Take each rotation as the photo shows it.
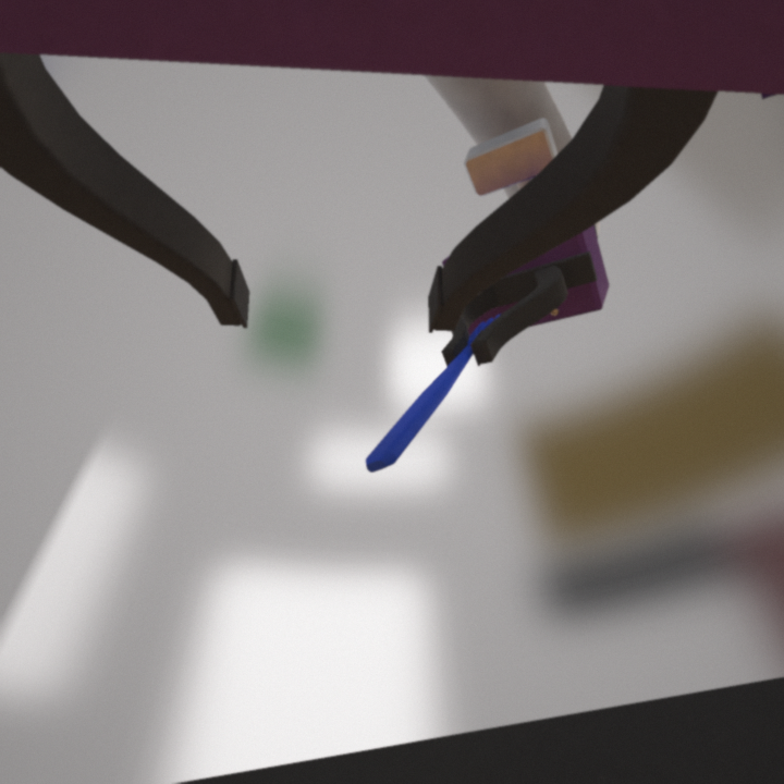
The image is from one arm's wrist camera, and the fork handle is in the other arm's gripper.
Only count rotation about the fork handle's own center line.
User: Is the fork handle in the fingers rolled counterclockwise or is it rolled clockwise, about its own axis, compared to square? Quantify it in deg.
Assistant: 11° counterclockwise
